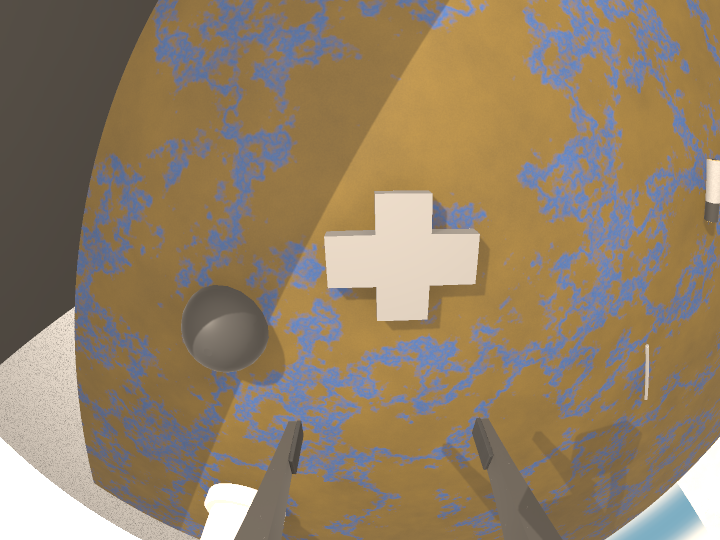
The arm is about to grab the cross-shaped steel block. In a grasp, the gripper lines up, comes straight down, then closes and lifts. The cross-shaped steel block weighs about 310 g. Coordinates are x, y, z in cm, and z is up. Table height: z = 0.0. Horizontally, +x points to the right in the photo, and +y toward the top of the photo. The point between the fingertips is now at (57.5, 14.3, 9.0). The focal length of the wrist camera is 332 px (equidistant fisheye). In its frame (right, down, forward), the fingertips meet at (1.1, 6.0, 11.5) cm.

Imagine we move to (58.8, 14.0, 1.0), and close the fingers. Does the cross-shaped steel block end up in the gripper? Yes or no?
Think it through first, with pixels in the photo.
Open fingertips: (347, 329) and (458, 329)
Their height above the table: 1.0 cm
Way in: clear.
Between the pads: nothing. They close 0.2 cm to the side of it.
Answer: No
